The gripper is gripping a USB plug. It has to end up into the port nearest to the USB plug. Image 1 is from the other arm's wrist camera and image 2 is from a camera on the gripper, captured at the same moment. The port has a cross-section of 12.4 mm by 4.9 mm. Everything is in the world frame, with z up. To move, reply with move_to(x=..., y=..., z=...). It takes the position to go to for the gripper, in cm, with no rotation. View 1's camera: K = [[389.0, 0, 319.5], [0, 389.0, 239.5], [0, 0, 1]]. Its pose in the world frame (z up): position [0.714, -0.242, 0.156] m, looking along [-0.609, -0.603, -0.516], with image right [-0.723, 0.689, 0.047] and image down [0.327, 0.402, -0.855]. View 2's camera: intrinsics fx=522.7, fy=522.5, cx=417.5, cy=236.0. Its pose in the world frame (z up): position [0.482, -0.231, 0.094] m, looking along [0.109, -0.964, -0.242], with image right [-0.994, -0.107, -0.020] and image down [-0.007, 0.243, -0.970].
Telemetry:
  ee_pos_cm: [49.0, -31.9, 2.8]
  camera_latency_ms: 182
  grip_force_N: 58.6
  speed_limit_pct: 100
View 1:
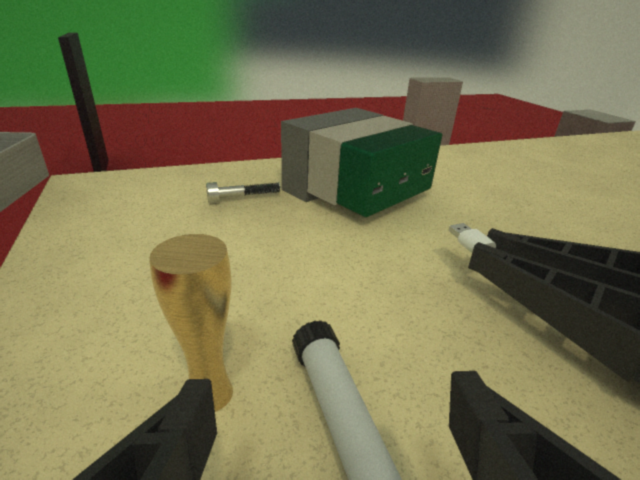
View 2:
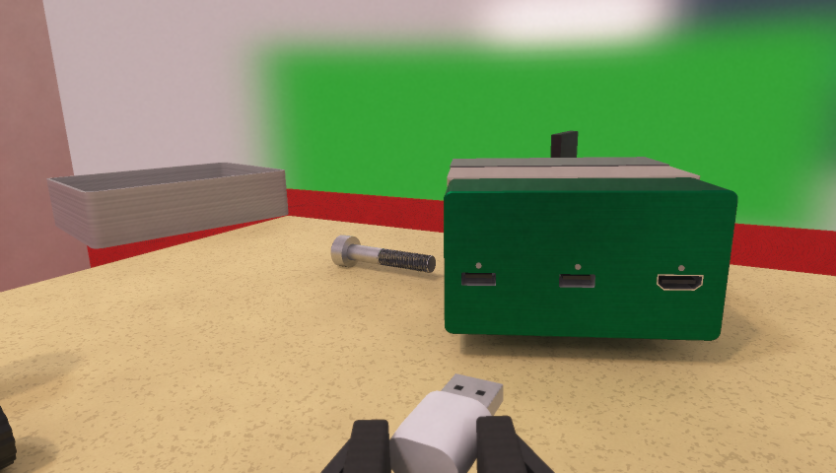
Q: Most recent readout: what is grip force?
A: 58.6 N
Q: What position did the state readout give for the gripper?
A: [49.0, -31.9, 2.8]
